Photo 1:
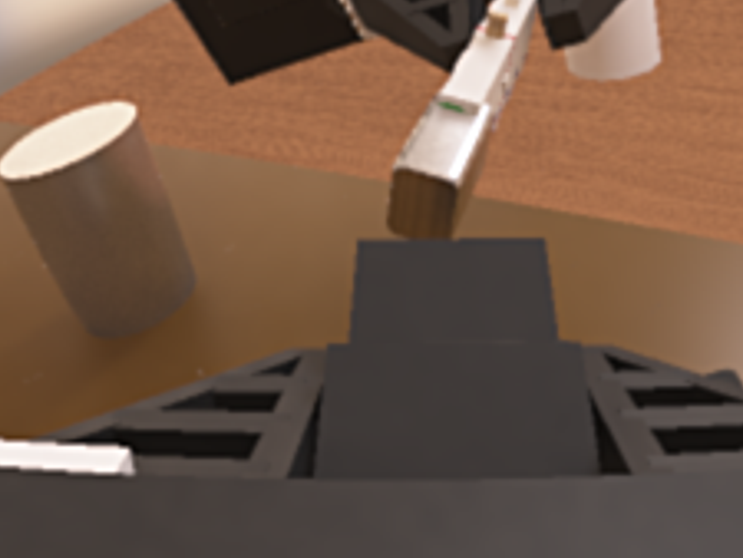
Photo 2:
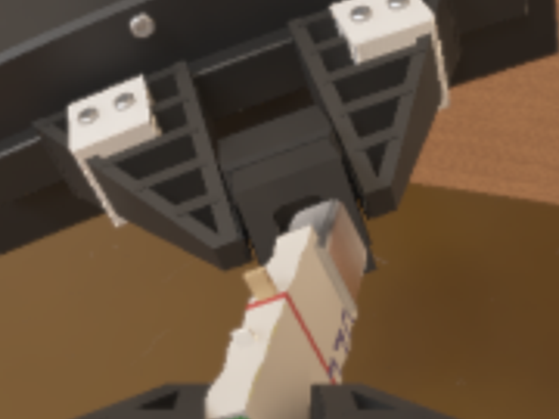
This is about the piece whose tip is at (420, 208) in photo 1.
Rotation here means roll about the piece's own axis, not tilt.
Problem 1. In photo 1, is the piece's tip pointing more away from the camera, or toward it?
toward
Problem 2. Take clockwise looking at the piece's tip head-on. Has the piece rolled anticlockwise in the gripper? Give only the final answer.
no
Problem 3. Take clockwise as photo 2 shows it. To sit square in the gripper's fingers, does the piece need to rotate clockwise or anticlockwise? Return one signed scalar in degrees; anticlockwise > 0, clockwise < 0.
-28
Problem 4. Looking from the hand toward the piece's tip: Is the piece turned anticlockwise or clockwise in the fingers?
anticlockwise
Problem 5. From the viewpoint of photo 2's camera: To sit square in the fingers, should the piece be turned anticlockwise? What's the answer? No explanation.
no
